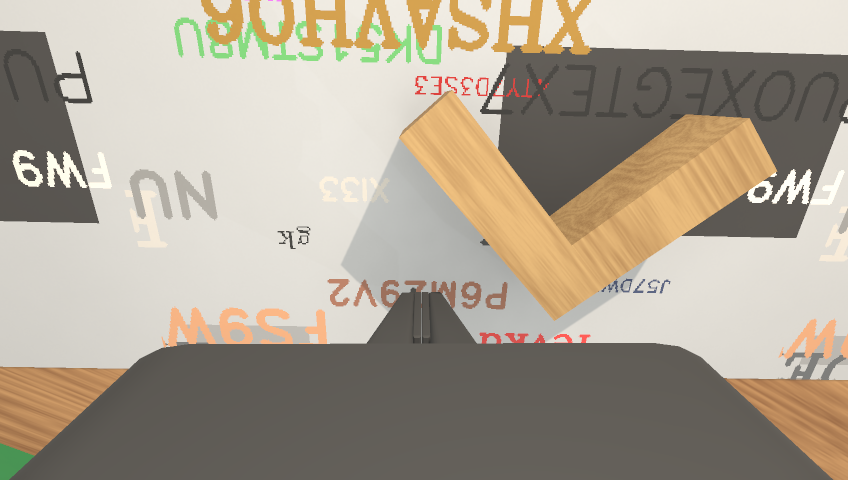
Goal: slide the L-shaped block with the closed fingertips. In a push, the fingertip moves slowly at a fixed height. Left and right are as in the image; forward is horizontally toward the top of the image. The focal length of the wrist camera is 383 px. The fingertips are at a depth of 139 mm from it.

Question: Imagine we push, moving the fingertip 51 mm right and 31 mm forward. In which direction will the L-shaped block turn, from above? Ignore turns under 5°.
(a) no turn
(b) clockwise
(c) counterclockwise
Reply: c
